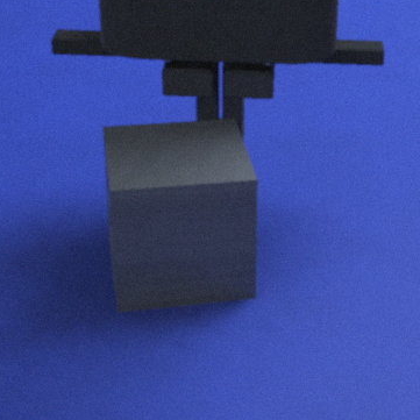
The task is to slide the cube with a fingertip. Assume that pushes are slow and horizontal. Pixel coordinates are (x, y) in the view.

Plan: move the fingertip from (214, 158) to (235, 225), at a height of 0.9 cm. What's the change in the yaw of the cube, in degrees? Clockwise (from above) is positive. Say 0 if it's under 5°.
26
